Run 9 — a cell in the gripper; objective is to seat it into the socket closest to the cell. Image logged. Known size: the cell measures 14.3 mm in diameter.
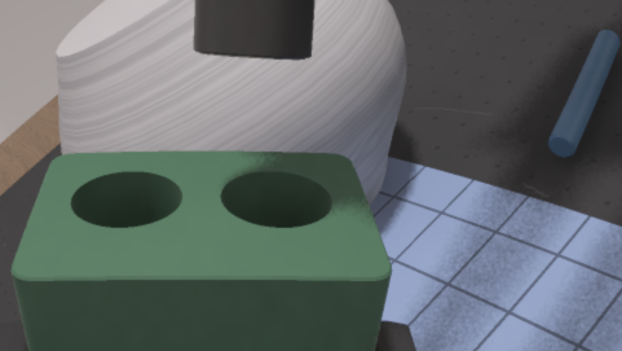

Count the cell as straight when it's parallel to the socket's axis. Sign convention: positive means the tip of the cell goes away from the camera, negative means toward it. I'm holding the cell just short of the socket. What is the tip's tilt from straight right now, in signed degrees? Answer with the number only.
-15.5
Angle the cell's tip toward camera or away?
away
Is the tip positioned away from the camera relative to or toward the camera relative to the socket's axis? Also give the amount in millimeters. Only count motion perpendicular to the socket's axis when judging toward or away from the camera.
away, 2.0 mm
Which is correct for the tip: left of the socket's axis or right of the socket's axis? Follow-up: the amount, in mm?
left, 4.0 mm
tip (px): (252, 55)
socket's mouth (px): (276, 197)
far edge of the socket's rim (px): (277, 171)
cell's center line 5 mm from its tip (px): (254, 15)
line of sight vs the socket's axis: 60.0°
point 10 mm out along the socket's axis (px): (281, 129)
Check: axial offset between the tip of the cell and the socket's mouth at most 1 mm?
no
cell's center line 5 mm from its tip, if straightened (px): (253, 16)
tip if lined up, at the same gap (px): (285, 62)
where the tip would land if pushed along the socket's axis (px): (247, 188)
